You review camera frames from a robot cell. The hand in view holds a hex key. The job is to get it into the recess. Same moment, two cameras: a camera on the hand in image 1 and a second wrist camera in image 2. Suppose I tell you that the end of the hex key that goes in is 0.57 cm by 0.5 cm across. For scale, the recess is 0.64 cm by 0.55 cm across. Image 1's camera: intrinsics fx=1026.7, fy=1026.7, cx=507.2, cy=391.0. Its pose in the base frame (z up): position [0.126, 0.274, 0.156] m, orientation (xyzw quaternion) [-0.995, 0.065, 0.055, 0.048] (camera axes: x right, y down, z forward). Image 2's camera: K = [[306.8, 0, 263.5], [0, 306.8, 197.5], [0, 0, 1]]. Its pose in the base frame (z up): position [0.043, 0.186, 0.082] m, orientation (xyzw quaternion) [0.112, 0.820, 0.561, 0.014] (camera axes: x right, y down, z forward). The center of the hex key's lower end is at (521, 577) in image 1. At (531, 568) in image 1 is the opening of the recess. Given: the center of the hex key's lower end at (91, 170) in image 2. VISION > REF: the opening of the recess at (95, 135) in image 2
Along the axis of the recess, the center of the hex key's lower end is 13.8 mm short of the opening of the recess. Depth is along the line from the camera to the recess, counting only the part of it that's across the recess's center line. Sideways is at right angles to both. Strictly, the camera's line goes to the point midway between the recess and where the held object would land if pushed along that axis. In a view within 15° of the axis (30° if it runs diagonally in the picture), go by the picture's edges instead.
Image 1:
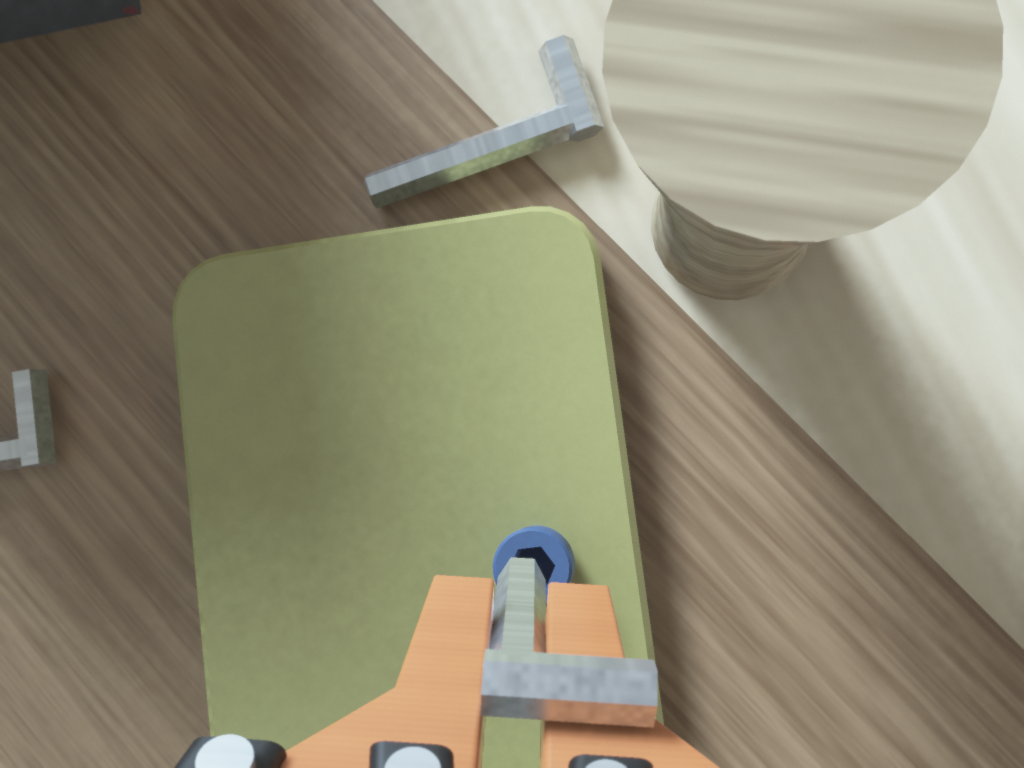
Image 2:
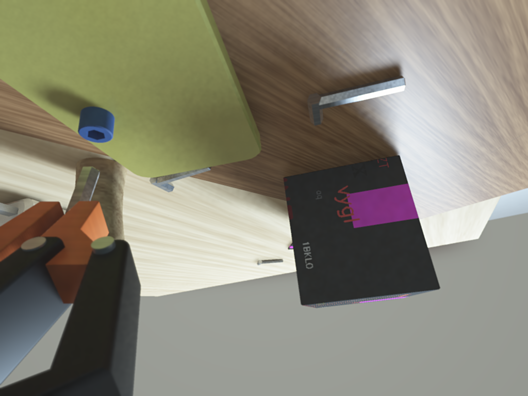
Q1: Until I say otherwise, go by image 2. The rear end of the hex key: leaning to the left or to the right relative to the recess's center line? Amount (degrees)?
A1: 9.8° left

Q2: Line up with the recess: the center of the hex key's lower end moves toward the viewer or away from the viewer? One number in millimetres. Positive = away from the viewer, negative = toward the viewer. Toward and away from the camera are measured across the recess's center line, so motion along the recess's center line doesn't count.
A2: 0.0

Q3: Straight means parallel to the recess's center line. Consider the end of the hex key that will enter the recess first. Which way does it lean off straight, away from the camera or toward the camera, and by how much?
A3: Away from the camera, 5.8°

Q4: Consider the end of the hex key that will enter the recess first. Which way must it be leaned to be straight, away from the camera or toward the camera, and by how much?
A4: Toward the camera, 5.8°

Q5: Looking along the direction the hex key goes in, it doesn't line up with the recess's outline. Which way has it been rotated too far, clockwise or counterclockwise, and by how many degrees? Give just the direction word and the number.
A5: clockwise 11.1

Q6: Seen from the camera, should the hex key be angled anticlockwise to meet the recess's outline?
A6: Yes
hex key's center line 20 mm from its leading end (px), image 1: (518, 630)
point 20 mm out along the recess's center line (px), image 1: (515, 582)
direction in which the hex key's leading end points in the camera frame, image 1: [0.03, -0.09, 1.00]
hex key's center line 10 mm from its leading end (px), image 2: (82, 196)
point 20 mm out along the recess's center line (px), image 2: (89, 187)
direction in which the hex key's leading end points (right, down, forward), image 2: [0.00, -0.85, 0.52]
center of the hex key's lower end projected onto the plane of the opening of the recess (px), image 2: (95, 135)
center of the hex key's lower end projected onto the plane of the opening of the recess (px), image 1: (532, 568)

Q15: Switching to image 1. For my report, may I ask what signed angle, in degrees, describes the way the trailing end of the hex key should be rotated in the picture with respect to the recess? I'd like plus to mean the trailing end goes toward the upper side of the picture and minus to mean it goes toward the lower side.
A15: +10.3°

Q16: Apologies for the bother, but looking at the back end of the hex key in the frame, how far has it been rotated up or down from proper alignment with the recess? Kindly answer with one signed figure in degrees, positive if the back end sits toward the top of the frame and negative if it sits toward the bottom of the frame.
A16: -10.3°
